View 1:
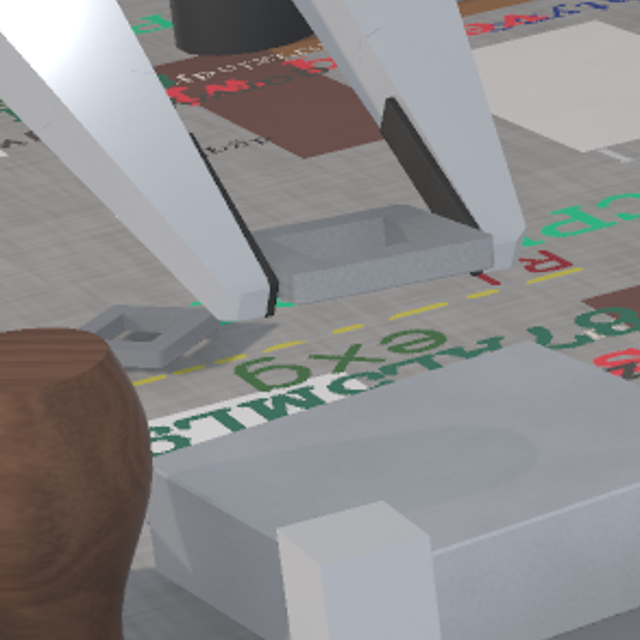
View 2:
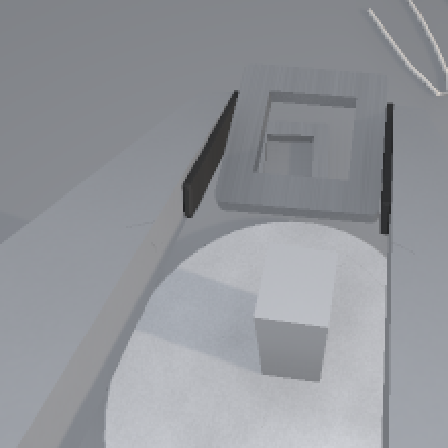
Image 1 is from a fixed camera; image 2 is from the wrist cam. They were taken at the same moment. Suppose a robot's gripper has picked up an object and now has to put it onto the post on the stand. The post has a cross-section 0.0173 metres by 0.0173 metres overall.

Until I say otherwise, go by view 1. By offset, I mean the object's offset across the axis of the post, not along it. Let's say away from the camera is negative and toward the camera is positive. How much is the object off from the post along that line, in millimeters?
+11.3 mm
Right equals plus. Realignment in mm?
-4.7 mm
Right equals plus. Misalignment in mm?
4.7 mm
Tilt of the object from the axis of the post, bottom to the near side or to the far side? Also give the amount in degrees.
4.6° to the near side
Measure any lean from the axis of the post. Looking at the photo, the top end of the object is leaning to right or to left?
right
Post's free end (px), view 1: [352, 532]
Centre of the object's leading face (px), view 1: [354, 268]
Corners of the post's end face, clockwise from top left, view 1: [276, 528], [382, 500], [429, 535], [320, 565]
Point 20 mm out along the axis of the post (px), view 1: [336, 404]
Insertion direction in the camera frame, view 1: [0.15, 0.90, 0.41]
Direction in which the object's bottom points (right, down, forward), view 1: [0.11, 0.94, 0.34]
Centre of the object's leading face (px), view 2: [308, 143]
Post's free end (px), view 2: [297, 283]
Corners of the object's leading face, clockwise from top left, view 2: [248, 74], [387, 86], [378, 224], [216, 210]
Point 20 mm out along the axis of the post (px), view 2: [298, 250]
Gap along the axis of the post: 43.5 mm
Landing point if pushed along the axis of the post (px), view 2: [304, 233]
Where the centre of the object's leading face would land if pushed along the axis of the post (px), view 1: [388, 557]
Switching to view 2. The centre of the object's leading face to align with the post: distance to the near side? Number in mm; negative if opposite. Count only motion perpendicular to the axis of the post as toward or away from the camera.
12.2
